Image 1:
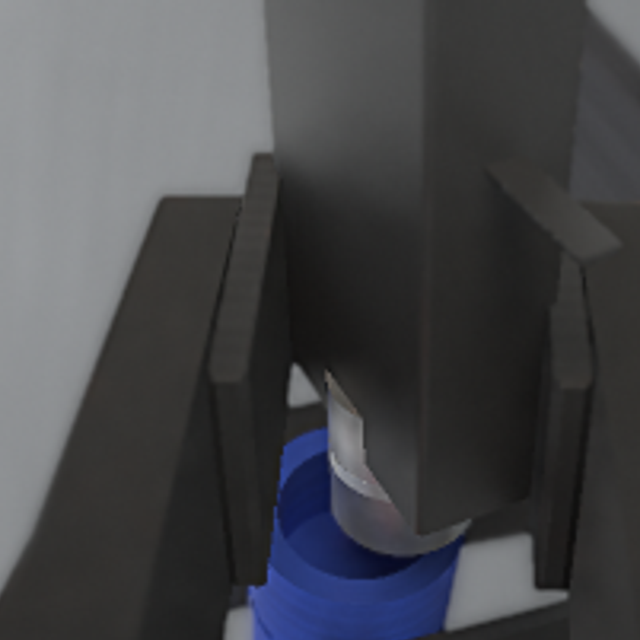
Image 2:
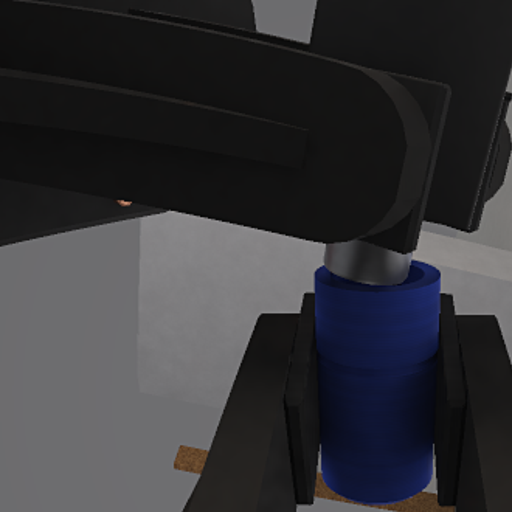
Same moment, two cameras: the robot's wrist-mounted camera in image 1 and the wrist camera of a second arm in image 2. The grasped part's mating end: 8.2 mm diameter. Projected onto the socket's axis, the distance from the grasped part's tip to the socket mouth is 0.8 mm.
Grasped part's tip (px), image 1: [403, 505]
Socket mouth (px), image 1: [358, 510]
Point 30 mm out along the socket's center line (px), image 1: [397, 97]
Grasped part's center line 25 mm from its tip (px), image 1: [406, 117]
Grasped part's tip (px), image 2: [364, 270]
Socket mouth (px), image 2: [377, 272]
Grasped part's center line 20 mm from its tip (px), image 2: [407, 63]
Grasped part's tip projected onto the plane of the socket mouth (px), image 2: [364, 279]
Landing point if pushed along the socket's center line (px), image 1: [402, 513]

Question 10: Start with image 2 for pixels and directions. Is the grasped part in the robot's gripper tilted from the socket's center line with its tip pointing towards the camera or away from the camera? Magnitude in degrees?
Away, 1°

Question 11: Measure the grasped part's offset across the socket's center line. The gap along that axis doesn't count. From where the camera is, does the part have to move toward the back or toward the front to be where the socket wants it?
back

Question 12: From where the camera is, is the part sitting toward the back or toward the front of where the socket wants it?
front

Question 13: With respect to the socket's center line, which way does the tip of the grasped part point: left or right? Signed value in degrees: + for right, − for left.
-11

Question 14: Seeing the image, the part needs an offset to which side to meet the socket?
The right

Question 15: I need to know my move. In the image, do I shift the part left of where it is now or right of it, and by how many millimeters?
Right of it, 1 mm
